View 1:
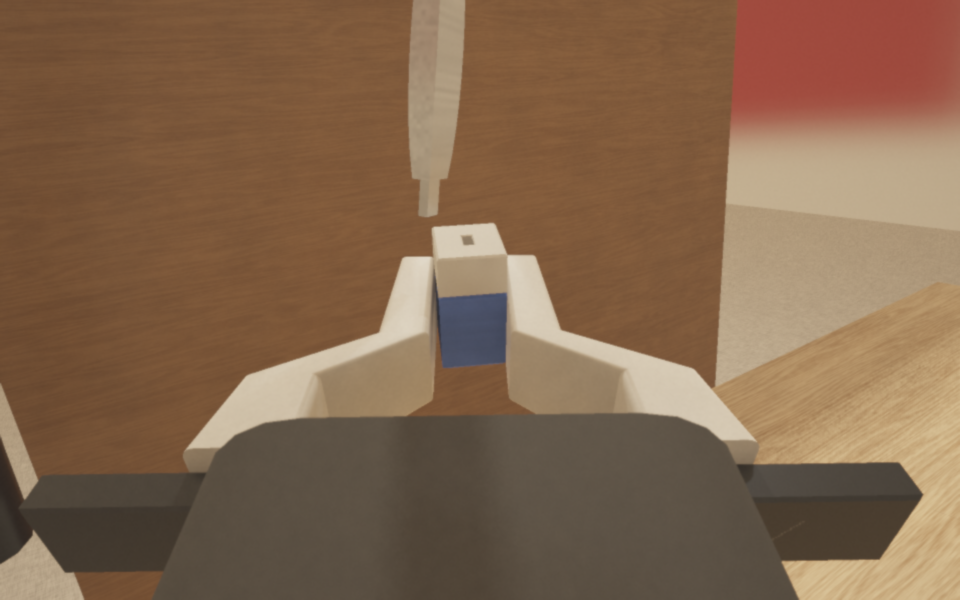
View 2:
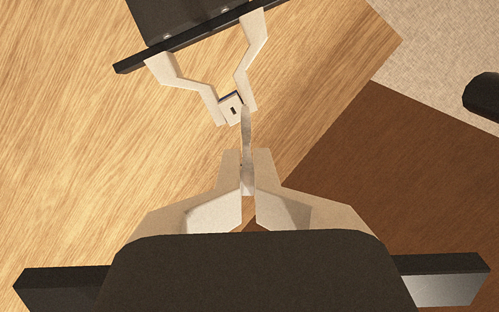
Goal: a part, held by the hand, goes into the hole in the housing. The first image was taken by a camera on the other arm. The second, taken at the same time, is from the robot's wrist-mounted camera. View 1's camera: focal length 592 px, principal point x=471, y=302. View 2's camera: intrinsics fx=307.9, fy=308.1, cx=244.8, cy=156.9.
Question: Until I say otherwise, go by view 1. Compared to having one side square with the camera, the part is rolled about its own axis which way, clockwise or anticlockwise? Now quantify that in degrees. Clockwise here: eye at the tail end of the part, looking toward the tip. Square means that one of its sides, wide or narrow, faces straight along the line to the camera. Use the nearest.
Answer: clockwise, 26 degrees
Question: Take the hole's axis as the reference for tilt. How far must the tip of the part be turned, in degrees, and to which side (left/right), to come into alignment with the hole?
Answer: 6 degrees, right
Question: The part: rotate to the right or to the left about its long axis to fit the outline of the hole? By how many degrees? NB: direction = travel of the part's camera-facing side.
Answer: right, 30 degrees
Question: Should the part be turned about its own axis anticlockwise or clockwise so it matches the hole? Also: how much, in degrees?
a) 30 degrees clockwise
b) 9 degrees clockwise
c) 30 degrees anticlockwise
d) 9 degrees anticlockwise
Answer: c
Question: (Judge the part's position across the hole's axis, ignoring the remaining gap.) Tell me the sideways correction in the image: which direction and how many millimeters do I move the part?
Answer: Right, 7 mm
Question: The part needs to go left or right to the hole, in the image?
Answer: Right
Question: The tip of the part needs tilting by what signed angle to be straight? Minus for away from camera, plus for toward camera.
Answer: -12°
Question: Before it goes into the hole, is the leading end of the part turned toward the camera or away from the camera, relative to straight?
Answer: toward
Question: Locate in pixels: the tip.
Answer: x=428, y=215
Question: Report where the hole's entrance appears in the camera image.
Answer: x=467, y=239
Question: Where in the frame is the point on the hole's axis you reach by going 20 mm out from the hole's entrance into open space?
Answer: x=464, y=131
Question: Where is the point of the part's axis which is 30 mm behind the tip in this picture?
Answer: x=438, y=35
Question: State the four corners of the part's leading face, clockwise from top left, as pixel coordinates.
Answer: x=418, y=215, x=428, y=213, x=437, y=214, x=427, y=217
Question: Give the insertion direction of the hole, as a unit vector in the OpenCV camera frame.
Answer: [0.02, 0.87, 0.50]
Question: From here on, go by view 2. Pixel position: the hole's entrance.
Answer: x=233, y=110
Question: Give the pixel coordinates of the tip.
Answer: x=244, y=107
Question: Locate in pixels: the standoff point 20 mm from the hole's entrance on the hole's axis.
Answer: x=232, y=117
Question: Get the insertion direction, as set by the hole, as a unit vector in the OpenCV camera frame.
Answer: [-0.03, -0.32, 0.95]
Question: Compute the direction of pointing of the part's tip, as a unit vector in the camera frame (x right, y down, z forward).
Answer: [-0.02, -0.54, 0.84]
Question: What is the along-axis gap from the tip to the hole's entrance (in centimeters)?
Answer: 0.5 cm
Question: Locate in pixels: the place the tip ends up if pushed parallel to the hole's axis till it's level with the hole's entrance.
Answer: x=244, y=105
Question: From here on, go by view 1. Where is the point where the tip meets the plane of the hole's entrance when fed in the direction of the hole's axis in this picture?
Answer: x=429, y=240
